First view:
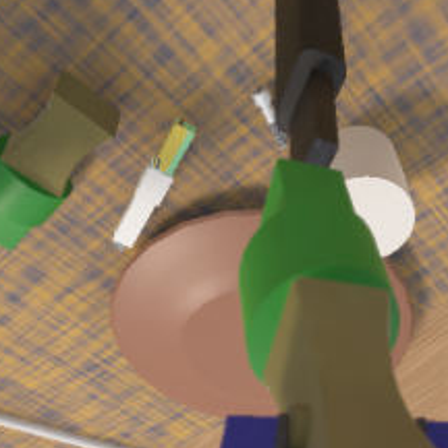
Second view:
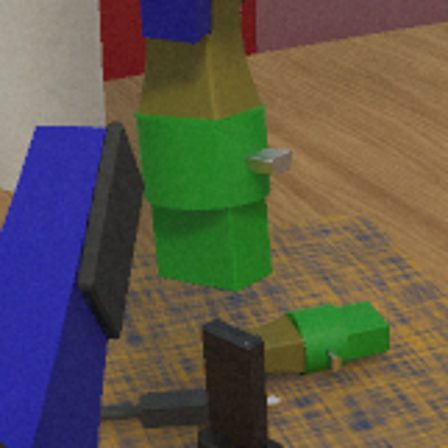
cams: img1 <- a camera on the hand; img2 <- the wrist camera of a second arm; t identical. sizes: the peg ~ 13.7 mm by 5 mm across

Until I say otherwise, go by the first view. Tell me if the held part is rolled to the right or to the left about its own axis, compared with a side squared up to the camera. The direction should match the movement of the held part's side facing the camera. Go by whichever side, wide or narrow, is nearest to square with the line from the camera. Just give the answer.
Right

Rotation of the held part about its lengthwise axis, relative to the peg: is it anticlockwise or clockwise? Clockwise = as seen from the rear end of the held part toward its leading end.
Anticlockwise

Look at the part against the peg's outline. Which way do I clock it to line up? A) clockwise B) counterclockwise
A

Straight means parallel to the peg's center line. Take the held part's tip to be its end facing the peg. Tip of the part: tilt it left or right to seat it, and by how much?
Right by 6°

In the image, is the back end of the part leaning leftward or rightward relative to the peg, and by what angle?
Rightward, 6°

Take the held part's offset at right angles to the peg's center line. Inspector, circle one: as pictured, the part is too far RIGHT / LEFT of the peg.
Left

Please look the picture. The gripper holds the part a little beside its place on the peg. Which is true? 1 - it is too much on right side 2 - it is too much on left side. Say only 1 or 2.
2

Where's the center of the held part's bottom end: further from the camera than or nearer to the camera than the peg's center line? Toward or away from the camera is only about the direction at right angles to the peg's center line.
Nearer

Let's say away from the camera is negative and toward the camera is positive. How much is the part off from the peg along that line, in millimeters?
+1.4 mm

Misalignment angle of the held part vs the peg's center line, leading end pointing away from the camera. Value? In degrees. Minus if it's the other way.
+5

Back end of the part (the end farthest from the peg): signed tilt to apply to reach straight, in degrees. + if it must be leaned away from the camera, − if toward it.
5°
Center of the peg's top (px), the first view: (314,174)
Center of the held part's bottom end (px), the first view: (295,215)
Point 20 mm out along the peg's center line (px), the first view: (317,241)
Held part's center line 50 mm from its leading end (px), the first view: (342,417)
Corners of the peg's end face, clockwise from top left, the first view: (317,143), (337,151), (311,204), (292,197)
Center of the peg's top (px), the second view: (231,329)
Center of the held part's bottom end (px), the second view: (215,275)
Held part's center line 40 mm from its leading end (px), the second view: (196,77)
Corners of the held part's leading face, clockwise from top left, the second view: (157,277), (194,259), (274,273), (237,293)
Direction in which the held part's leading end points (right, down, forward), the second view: [0.04, 0.97, 0.23]
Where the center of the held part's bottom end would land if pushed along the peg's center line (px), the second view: (219,337)
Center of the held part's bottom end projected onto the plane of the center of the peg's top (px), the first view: (294,169)
